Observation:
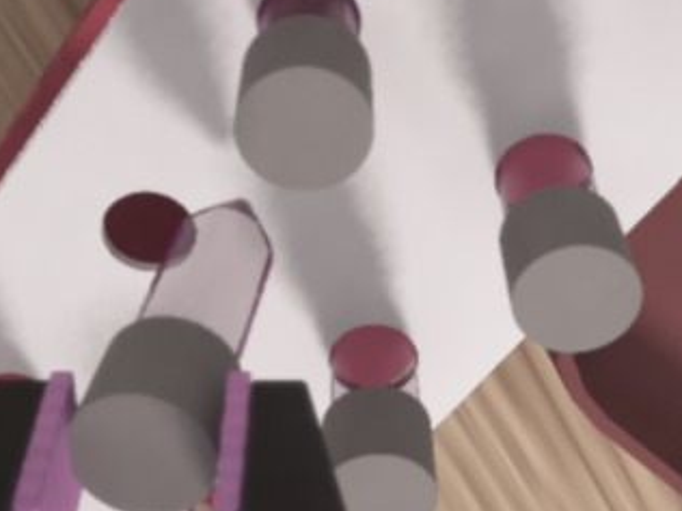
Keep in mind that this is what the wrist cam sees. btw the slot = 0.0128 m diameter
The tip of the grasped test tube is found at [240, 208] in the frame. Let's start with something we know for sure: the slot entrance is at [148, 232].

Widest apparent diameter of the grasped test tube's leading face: 24 px
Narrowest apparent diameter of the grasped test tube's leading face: 21 px
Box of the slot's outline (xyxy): [100, 191, 196, 272]
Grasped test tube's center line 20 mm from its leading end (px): [206, 293]
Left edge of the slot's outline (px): [100, 224]
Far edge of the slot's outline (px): [142, 271]
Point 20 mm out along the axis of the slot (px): [128, 322]
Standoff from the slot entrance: 6 mm
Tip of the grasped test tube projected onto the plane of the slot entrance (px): [243, 182]

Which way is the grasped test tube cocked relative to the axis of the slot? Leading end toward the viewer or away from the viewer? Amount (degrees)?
1° away

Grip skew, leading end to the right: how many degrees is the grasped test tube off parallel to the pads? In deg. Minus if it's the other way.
7

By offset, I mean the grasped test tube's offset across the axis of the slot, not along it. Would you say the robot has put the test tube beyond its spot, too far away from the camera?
No

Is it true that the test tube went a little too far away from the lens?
No

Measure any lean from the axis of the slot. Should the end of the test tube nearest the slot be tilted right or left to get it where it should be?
left
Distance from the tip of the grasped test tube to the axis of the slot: 15 mm
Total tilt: 8°
